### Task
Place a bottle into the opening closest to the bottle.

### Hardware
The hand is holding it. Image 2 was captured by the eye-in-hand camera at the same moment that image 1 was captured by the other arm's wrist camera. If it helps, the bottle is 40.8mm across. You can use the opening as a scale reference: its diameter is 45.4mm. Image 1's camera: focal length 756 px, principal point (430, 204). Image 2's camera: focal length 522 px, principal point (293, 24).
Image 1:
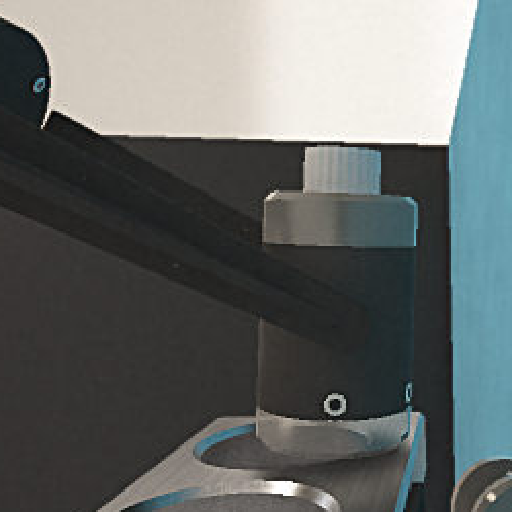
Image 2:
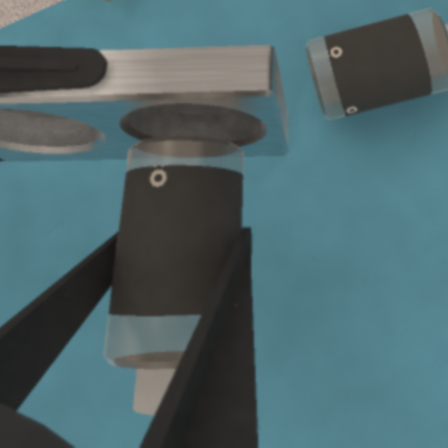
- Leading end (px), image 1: (333, 437)
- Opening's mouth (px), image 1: (285, 440)
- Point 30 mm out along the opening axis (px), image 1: (281, 331)
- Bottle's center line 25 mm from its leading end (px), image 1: (336, 343)
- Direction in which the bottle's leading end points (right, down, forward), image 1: [-0.03, 1.00, -0.02]
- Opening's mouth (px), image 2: (195, 129)
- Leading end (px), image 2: (187, 147)
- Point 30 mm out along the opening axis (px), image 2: (186, 223)
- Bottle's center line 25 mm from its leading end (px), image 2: (182, 221)
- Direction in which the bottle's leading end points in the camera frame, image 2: [-0.01, -0.90, 0.43]
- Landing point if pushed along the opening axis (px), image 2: (188, 142)
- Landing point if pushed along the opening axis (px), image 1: (333, 445)
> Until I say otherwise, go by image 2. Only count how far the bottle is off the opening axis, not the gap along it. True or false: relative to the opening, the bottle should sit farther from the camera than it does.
False
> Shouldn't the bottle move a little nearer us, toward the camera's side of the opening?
Yes
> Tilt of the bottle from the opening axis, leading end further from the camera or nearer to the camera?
Nearer
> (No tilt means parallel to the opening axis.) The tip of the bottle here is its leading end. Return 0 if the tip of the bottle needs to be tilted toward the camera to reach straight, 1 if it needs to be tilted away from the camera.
1
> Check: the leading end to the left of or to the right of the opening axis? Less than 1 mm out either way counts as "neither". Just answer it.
Left
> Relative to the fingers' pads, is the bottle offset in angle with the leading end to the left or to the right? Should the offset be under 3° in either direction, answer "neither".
neither
